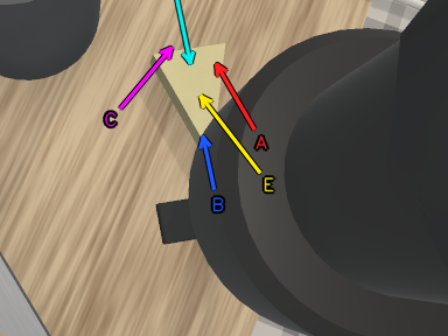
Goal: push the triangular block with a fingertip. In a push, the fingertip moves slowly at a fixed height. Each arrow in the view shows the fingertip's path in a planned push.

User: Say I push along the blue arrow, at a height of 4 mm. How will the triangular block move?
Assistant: It slides along with almost no turn.
